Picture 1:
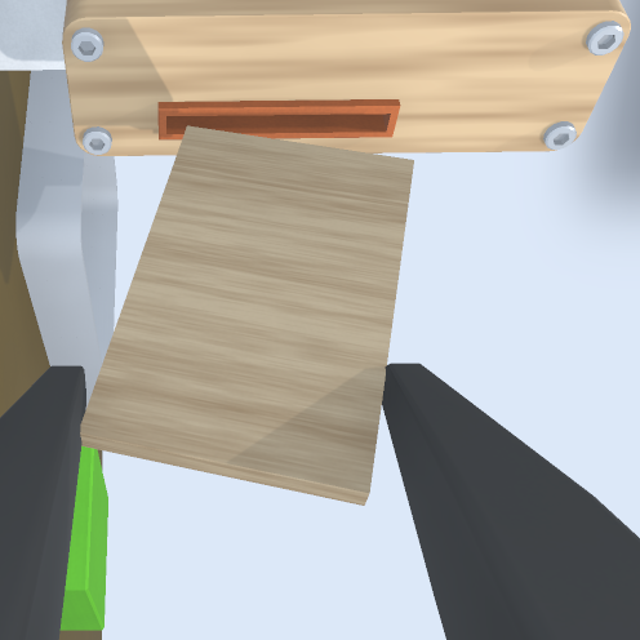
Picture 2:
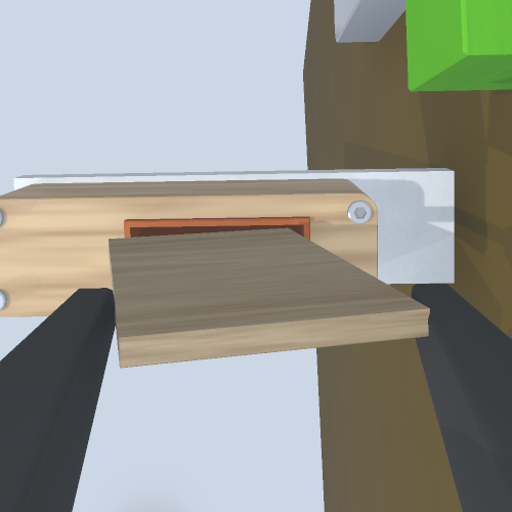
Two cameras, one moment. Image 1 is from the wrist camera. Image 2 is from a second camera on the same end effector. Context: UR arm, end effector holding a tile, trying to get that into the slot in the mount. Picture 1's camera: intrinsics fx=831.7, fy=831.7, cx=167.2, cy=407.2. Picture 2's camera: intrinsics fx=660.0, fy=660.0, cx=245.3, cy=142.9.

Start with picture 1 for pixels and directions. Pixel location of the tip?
(297, 150)
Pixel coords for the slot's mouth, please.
(277, 124)
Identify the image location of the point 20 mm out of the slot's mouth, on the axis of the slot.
(283, 183)
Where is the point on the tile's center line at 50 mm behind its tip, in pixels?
(255, 321)
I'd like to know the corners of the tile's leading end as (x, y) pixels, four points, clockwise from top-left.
(187, 125), (414, 159), (409, 175), (187, 141)
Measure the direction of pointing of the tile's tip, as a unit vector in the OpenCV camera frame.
[0.24, -0.82, 0.52]
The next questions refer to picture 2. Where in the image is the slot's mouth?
(216, 234)
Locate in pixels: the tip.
(201, 241)
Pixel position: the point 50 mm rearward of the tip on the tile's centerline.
(238, 285)
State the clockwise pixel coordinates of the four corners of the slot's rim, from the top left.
(130, 227), (303, 224), (304, 241), (130, 244)
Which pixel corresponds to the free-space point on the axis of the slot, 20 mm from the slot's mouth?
(212, 249)
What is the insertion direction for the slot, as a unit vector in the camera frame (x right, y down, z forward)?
[0.02, -0.06, 1.00]
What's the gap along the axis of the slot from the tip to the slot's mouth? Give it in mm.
9.2 mm
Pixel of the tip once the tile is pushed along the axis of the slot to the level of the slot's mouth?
(203, 234)
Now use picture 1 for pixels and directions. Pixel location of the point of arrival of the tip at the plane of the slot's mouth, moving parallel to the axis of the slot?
(294, 123)
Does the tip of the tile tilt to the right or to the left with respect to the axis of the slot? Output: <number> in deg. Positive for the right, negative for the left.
+14
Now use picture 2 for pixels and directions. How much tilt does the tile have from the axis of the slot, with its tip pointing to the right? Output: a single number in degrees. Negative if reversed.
-14
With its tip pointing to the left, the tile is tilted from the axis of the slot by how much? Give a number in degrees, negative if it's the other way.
+14
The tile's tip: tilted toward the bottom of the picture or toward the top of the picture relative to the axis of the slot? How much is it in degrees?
Down, 1 deg
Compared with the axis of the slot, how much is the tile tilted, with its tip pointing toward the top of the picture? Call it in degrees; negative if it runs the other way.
-1
